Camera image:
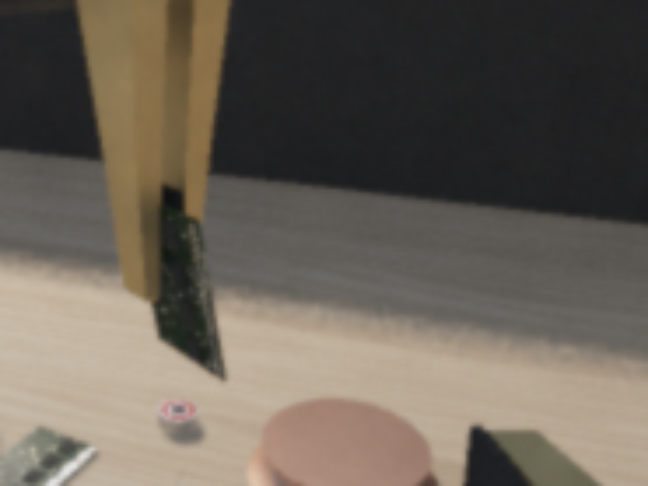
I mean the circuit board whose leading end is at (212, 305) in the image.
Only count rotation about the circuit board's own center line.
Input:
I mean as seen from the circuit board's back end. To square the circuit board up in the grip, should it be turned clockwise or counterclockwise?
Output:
Counterclockwise

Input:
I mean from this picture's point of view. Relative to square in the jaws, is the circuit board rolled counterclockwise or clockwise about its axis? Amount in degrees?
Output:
Counterclockwise, 11°

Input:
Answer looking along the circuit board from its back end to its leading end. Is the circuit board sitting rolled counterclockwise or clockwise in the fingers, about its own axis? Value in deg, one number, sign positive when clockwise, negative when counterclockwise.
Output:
+11

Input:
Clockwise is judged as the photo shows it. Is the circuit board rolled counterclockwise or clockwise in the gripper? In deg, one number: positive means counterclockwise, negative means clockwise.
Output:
+11
